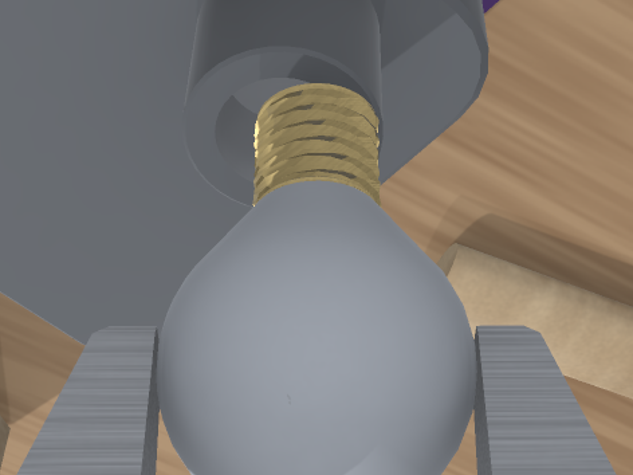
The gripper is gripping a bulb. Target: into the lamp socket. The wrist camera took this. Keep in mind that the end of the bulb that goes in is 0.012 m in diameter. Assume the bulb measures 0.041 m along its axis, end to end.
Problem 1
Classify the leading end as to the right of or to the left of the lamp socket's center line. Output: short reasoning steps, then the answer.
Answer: Leading end at (316, 120), lamp socket at (282, 134)
Gap along the axis ≈ 1.6 mm
Pushed straight in, it lands at (317, 111)
Its miss has a component of 33.6 px right
Scale that way ≈ 10.29 px/mm
Offset = 33.6 / 10.29 = 3.3 mm
Answer: right
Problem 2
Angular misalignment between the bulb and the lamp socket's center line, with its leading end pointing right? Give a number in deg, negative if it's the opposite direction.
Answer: -2
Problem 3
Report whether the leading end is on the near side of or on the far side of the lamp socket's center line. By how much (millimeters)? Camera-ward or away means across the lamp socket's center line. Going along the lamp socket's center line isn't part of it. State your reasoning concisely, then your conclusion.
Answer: Leading end at (316, 120), lamp socket at (282, 134)
Gap along the axis ≈ 1.6 mm
Pushed straight in, it lands at (317, 111)
Its miss has a component of 24.4 px to the near side
Scale that way ≈ 8.5 px/mm
Offset = 24.4 / 8.5 = 2.9 mm
Answer: near side, 2.9 mm
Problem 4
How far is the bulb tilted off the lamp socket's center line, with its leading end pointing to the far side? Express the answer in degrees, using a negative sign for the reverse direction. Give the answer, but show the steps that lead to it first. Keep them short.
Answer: Leading end at (316, 120)
30 mm back along its center line: (316, 394)
If it were straight, that would be at (310, 332)
The difference has a component of 71.2 px to the far side
At about 9.0 px/mm, that's 71.2 / 9.0 = 7.9 mm
Its back end leans asin(7.9 / 30) = 15° that way, so its leading end points to the near side
Answer: -15
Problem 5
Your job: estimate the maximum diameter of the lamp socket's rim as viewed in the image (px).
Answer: 135 px
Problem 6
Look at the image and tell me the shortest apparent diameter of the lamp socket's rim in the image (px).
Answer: 110 px
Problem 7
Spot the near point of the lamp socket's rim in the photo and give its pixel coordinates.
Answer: (284, 77)
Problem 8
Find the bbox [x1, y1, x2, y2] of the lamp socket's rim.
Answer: [215, 77, 349, 188]
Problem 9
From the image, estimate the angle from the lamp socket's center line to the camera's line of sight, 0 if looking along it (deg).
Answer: 35°
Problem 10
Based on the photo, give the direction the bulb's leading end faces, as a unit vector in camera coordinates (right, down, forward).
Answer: [-0.01, -0.77, 0.63]
